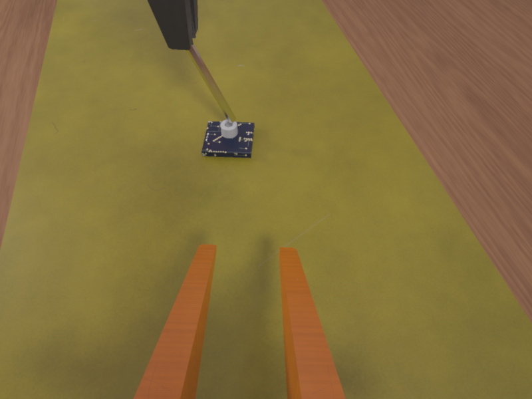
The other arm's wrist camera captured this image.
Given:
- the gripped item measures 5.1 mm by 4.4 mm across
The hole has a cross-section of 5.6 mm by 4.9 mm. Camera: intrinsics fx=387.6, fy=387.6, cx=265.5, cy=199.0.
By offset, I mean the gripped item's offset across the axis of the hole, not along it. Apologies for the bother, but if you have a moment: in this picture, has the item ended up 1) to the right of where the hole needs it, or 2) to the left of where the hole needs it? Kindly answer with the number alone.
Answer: 1

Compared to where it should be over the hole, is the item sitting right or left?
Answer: right

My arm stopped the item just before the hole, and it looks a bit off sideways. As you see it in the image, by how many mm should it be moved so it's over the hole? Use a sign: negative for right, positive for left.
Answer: +2.8 mm

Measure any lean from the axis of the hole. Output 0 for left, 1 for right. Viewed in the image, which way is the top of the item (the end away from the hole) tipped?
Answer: 0

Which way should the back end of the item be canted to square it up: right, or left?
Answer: It should be canted right.

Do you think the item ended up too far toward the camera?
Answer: Yes

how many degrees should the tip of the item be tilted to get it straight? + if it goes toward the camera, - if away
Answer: -8°

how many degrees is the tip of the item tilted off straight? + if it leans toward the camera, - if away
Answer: +8°
